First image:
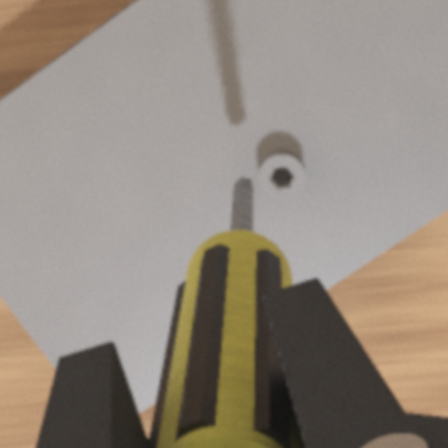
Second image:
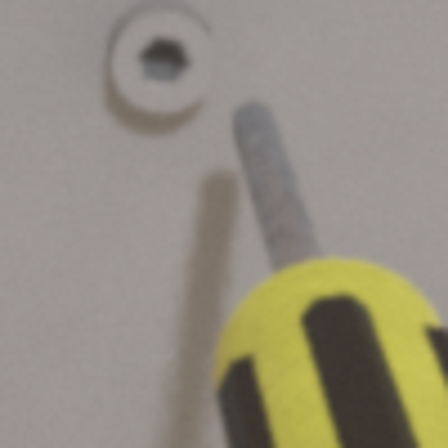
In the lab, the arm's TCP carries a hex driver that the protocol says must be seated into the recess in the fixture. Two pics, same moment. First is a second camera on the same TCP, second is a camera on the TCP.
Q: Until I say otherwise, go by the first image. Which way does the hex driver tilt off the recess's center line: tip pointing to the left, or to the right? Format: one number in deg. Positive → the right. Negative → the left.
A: 0.0
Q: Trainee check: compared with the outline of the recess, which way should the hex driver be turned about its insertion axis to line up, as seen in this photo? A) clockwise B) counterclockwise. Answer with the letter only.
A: B
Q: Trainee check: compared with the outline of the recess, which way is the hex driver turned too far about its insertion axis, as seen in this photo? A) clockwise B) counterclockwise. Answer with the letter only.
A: A
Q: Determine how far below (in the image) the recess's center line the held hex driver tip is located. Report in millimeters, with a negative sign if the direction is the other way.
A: -0.4
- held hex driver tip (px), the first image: (243, 185)
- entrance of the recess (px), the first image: (282, 177)
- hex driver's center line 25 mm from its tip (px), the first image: (241, 232)
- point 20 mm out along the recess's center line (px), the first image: (284, 211)
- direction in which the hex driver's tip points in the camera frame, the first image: [0.09, -0.17, 0.98]
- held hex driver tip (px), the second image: (251, 119)
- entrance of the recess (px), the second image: (164, 63)
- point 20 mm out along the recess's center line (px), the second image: (184, 149)
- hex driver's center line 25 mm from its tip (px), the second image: (290, 241)
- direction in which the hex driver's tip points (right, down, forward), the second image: [-0.11, -0.25, 0.96]
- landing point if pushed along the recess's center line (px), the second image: (242, 89)
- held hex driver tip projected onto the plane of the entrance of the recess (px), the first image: (244, 174)
